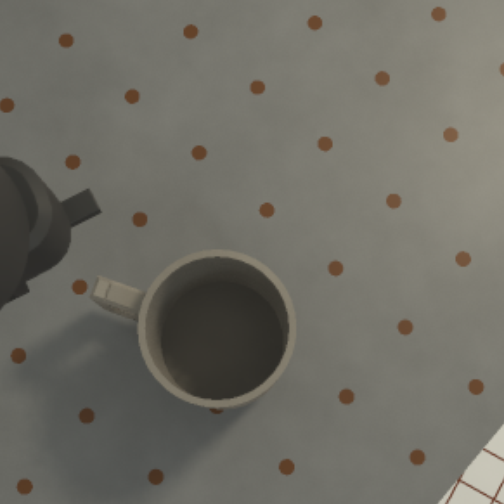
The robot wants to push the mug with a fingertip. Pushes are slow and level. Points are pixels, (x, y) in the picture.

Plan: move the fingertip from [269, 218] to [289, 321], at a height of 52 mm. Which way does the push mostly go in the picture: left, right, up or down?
down

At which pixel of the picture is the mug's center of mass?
[209, 332]

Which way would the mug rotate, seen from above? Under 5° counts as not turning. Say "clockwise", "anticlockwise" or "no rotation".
clockwise
